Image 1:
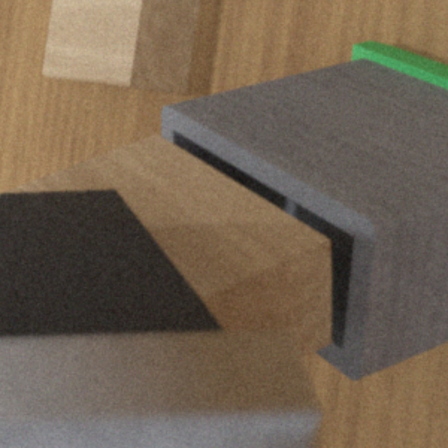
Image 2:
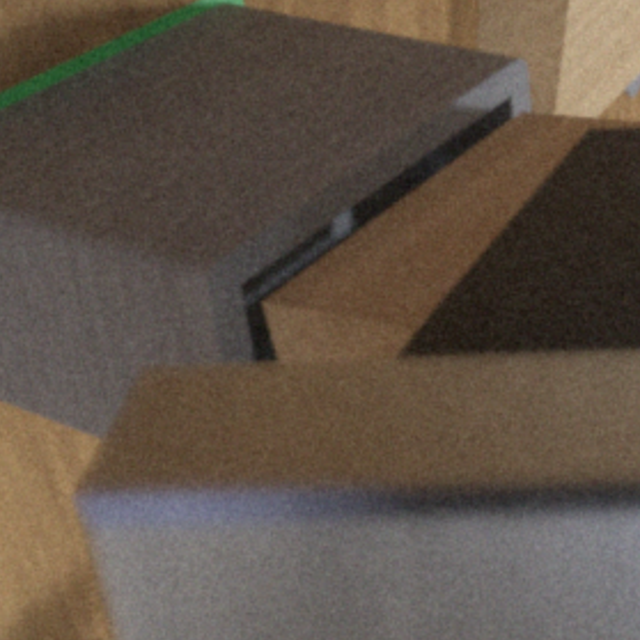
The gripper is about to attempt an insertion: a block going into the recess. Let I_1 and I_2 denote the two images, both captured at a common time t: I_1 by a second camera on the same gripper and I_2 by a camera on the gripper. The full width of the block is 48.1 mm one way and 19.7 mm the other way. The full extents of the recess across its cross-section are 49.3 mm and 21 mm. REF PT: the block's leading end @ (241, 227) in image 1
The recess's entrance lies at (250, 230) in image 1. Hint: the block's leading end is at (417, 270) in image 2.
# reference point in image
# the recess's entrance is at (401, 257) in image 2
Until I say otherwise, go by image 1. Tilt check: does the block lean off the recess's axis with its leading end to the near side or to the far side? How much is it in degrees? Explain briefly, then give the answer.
Leading end at (241, 227)
10 mm back along its center line: (194, 247)
If it were straight, that would be at (193, 242)
The difference has a component of 2.0 px to the far side
At about 2.95 px/mm, that's 2.0 / 2.95 = 0.7 mm
Its back end leans asin(0.7 / 10) = 4° that way, so its leading end points to the near side
Final answer: Near side, 4°

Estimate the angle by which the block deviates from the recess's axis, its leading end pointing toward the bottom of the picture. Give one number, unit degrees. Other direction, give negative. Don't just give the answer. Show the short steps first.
Leading end at (241, 227)
10 mm back along its center line: (194, 247)
If it were straight, that would be at (193, 242)
The difference has a component of 5.5 px toward the bottom of the picture
At about 5.87 px/mm, that's 5.5 / 5.87 = 0.9 mm
Its back end leans asin(0.9 / 10) = 5° that way, so its leading end points toward the top of the picture
Final answer: -5

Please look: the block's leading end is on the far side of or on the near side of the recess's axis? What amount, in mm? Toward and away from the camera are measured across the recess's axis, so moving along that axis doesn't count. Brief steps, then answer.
Image 1: leading end at (241, 227), recess at (250, 230)
Image 2: leading end at (417, 270), recess at (401, 257)
Let g be the gap along the axis, d the offset away from image 1's camera, and s the offset downward in image 1
s ≈ -1.0 mm
In image 1 it looks 1.4 mm out along the axis: 0.83 g + 0.55 d = 1.4
In image 2 it looks 0.9 mm across the axis (down is positive): -0.96 d - 0.29 s = 0.9
Solving: g = 2.1 mm, d = -0.6 mm
Final answer: Near side, 0.6 mm
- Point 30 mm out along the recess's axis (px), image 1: (103, 276)
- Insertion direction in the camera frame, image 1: [0.88, -0.22, 0.41]
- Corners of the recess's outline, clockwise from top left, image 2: (240, 284), (511, 95), (524, 237), (271, 451)
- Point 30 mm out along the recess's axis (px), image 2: (622, 317)
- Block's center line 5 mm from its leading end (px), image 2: (451, 275)
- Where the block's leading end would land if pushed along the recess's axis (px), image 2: (402, 266)
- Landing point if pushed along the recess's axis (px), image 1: (250, 224)

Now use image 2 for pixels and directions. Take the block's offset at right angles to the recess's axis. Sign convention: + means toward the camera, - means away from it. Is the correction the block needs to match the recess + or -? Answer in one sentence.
The correction is +.

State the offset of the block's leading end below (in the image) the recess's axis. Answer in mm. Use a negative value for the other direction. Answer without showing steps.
0.9
